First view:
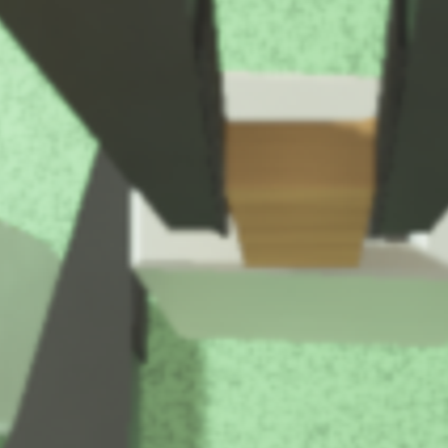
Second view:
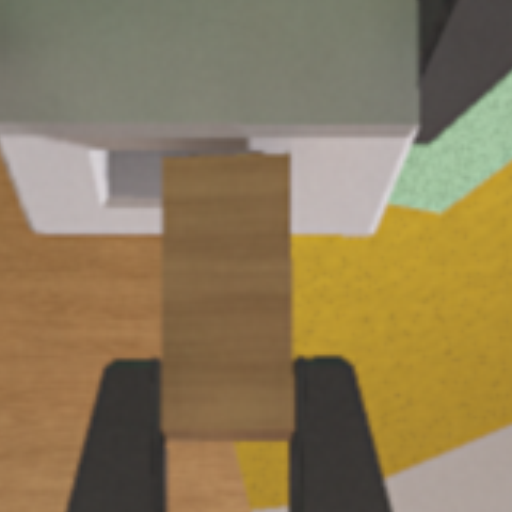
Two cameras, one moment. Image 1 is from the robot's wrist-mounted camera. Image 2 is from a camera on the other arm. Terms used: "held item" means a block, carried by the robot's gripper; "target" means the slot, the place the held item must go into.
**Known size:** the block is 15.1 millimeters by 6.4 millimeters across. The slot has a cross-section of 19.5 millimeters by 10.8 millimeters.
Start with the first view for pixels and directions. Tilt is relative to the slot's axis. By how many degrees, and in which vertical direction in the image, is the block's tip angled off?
1.8° down
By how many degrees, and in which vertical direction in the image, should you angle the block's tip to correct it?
1.8° up
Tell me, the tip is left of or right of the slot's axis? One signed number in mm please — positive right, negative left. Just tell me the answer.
-6.3
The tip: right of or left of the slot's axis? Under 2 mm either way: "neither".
Left
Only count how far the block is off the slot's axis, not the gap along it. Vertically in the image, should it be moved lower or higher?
Higher
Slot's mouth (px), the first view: (349, 194)
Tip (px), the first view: (301, 241)
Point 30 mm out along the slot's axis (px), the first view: (364, 112)
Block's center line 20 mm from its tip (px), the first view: (300, 193)
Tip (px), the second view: (225, 169)
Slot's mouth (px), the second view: (177, 180)
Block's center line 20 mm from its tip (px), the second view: (227, 331)
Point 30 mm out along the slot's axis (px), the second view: (174, 407)
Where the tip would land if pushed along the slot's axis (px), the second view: (225, 149)
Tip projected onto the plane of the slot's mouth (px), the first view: (301, 246)
